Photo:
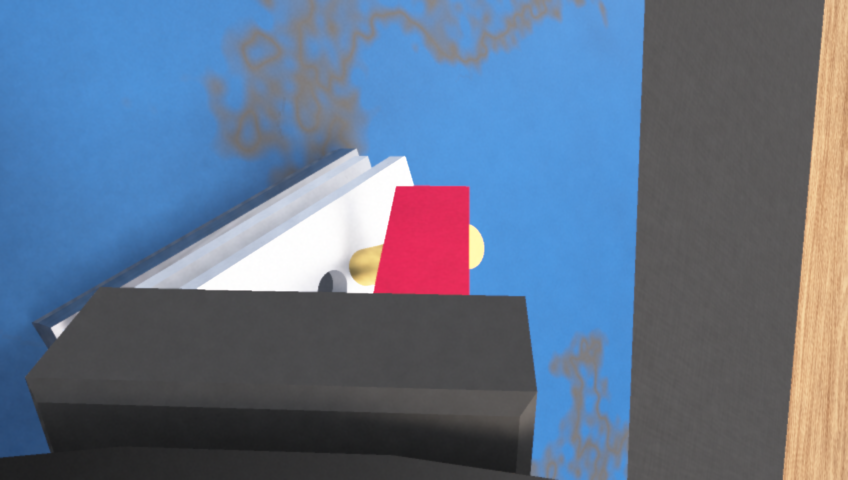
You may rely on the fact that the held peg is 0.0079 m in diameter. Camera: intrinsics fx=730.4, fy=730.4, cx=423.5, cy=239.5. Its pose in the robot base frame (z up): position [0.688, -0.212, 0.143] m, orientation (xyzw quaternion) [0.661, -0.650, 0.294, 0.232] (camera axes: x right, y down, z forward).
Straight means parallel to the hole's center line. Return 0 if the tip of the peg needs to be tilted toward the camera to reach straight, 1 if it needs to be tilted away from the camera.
0
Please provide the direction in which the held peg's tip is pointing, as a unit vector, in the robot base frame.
[-0.06, -0.15, -0.99]
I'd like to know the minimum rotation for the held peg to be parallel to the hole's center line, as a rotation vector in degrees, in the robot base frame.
[14, -12, 1]
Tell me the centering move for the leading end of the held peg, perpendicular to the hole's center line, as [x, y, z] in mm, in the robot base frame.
[-4.9, 6.1, -0.2]
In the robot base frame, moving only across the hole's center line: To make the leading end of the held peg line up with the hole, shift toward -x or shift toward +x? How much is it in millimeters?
-x, 5 mm
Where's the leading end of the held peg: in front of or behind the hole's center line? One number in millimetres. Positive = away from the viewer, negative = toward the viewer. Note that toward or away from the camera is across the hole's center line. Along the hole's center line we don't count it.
+5
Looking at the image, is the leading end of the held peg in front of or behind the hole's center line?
Behind
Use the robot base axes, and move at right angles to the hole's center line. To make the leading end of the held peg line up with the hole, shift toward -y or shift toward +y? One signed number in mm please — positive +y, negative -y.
+6
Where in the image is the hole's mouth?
(332, 289)
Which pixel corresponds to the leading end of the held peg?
(365, 267)
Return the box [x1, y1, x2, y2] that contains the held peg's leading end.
[349, 249, 381, 286]
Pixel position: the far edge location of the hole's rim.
(347, 291)
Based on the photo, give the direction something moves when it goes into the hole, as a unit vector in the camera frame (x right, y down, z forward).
[-0.75, -0.08, 0.66]
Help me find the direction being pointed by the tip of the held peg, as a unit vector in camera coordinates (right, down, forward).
[-0.57, 0.14, 0.81]
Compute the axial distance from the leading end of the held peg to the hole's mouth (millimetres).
3 mm
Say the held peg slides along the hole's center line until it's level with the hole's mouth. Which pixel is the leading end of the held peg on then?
(356, 266)
